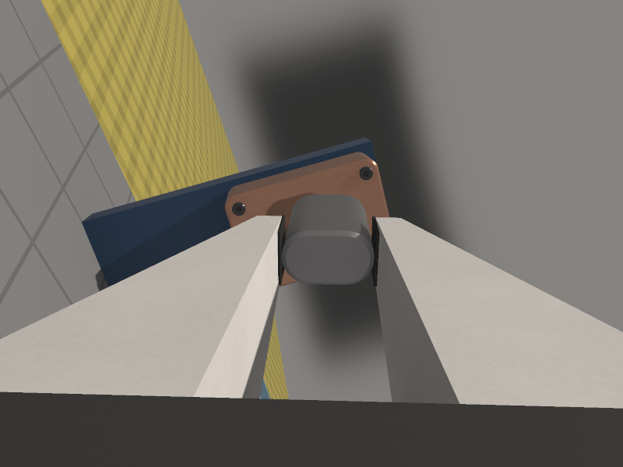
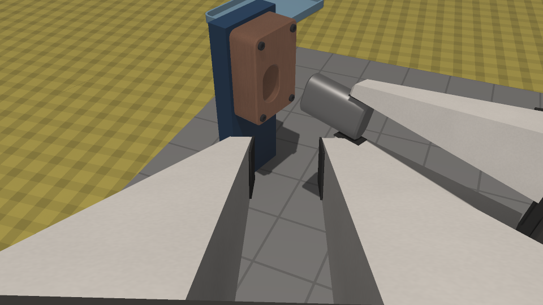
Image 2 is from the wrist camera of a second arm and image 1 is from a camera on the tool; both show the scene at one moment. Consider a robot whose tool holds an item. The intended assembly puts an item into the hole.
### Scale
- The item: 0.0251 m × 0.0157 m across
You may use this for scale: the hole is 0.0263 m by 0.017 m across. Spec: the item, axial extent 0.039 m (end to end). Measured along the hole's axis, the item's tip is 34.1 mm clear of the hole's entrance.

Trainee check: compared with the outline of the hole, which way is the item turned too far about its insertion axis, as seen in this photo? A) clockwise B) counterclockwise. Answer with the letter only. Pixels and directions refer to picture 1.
A

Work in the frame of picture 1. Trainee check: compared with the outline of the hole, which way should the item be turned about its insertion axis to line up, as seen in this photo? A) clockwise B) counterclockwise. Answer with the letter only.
B

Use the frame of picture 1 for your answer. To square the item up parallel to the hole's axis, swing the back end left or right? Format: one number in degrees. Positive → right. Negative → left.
+7

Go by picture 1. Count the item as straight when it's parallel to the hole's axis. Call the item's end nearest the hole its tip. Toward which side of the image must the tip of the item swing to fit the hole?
Left

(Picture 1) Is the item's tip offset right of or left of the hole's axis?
Right

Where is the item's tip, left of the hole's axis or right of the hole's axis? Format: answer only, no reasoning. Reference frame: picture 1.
Right

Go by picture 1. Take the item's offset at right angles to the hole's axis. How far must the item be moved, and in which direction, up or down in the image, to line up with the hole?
10 mm down

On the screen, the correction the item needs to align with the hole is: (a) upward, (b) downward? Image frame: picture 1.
(b) downward

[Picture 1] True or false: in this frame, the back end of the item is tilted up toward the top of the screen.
False

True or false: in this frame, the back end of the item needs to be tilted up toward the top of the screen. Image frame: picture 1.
True

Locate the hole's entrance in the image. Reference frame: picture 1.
[297, 217]

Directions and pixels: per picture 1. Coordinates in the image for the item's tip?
[328, 216]

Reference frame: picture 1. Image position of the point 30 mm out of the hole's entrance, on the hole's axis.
[302, 240]

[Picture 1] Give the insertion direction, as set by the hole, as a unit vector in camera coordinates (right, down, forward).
[-0.09, -0.29, 0.95]

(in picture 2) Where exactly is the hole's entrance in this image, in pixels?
[271, 83]

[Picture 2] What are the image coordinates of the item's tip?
[308, 91]

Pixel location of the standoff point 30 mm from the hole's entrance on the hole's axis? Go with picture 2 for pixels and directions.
[309, 99]

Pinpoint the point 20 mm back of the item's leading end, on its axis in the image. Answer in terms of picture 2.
[336, 106]

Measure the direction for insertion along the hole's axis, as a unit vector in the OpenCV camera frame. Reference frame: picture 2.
[-0.78, -0.39, 0.49]

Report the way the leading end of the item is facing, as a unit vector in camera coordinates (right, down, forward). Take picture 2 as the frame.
[-0.78, -0.48, 0.40]

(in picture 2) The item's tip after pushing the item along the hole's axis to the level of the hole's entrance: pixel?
[264, 73]

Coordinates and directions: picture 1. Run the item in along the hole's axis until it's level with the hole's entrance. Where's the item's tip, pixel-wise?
[318, 194]

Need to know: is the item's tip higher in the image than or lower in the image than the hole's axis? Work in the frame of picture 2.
Higher

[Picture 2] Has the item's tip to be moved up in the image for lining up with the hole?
No
